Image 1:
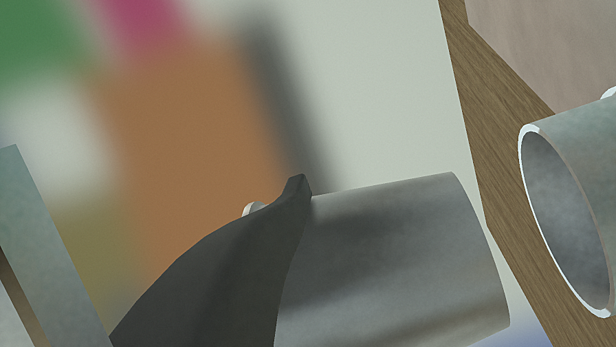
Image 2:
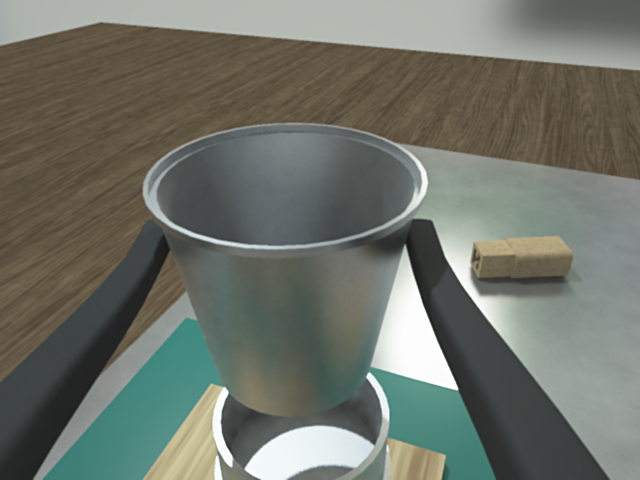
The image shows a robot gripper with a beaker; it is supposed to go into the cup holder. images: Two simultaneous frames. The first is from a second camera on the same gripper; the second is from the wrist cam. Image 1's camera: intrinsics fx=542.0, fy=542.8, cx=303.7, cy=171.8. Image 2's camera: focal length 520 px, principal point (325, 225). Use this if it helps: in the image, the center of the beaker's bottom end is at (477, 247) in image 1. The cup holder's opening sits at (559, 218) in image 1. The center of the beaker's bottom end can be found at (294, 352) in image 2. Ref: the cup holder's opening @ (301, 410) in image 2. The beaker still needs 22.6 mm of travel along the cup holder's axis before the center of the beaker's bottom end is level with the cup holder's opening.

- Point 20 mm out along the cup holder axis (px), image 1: (486, 241)
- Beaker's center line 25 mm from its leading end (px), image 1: (390, 274)
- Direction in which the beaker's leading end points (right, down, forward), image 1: [0.94, -0.32, -0.13]
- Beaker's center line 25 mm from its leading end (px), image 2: (291, 283)
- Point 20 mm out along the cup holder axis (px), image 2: (300, 363)
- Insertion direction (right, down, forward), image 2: [0.00, 0.86, 0.52]
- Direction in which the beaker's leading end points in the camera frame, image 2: [0.00, 0.85, 0.52]
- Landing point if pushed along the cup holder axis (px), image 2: (296, 405)
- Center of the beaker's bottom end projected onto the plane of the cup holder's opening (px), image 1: (558, 221)
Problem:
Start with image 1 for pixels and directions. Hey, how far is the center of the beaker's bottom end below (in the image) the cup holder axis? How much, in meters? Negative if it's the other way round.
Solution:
0.001
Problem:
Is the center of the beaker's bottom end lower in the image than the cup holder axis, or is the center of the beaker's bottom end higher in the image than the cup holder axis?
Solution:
Lower
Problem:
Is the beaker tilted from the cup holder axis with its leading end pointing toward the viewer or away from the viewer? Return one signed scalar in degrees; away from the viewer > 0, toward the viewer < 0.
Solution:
0
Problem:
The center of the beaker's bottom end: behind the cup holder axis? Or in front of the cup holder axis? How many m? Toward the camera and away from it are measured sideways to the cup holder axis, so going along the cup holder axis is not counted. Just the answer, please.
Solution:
0.002 m behind
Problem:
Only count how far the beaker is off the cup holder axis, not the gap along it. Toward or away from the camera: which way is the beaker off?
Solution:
Away from the camera
